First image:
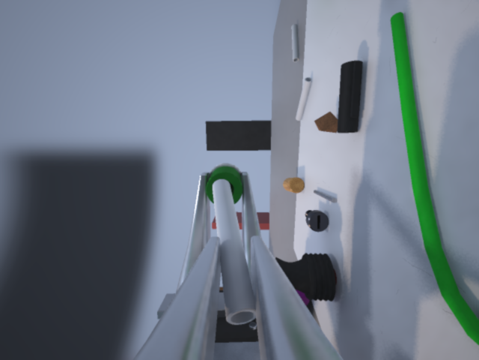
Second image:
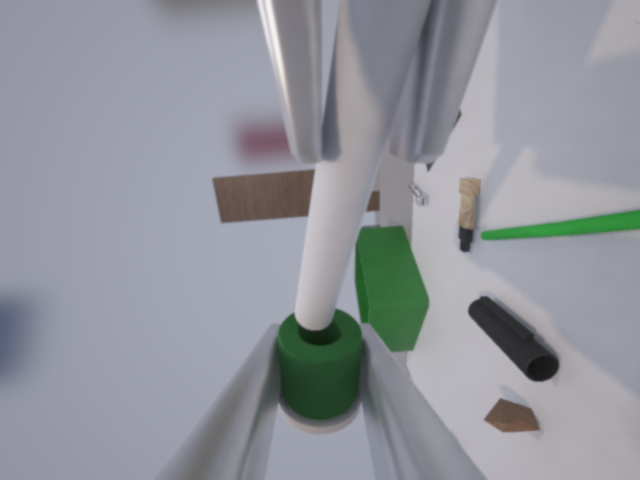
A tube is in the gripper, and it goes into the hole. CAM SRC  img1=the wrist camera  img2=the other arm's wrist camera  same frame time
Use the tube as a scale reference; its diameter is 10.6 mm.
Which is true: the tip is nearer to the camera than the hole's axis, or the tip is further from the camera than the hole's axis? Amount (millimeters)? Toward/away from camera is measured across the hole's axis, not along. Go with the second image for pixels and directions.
3.4 mm further

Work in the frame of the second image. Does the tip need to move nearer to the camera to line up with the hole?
yes

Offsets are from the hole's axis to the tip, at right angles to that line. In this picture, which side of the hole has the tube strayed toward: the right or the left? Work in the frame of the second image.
It has strayed toward the left.

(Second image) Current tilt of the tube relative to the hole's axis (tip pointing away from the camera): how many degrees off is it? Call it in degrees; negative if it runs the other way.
20
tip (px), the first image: (221, 186)
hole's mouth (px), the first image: (224, 190)
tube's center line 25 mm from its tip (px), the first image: (225, 215)
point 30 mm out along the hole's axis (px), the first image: (221, 208)
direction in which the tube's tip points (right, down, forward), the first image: [-0.16, -0.57, 0.81]
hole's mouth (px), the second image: (319, 329)
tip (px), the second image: (314, 312)
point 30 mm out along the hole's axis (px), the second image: (319, 226)
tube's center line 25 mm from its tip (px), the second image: (328, 249)
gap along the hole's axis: 3.1 mm
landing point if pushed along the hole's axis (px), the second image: (314, 321)
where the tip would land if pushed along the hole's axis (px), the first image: (221, 185)
